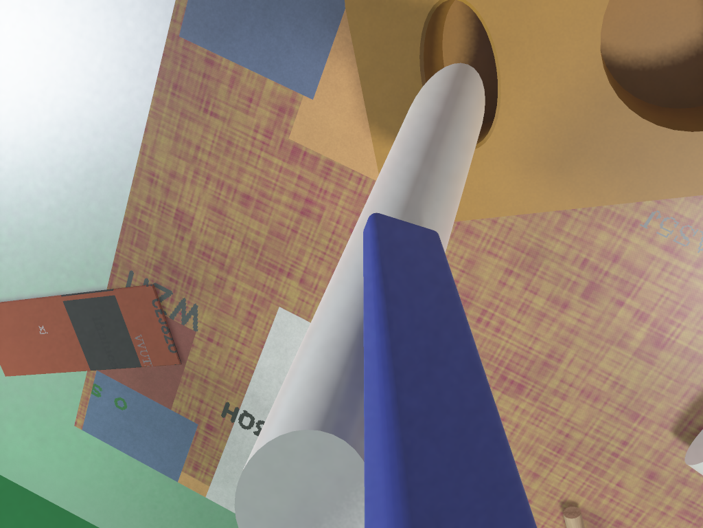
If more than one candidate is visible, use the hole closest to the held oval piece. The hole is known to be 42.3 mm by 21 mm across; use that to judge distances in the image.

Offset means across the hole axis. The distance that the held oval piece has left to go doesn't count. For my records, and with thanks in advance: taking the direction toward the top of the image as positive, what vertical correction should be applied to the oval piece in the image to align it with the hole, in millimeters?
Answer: +11.4 mm

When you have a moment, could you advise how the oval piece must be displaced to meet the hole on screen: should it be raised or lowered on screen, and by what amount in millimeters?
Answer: Raised, 11.4 mm

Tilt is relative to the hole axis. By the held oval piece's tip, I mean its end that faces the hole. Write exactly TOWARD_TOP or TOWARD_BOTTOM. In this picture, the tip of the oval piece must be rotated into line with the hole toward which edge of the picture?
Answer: TOWARD_BOTTOM

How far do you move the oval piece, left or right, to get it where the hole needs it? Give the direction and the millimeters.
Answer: 1.2 mm right

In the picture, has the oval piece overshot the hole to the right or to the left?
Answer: It has overshot to the left.

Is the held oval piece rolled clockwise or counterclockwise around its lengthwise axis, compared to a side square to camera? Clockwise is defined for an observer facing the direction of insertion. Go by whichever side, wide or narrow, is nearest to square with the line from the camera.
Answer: Clockwise

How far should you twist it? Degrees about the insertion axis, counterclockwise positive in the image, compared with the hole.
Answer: +32.3
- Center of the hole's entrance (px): (460, 75)
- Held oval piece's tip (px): (439, 132)
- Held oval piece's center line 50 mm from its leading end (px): (398, 242)
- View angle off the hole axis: 12.0°
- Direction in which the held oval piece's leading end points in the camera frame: [0.27, -0.62, 0.74]
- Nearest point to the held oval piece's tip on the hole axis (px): (446, 89)
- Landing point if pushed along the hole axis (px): (453, 114)
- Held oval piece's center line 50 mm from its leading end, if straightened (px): (397, 186)
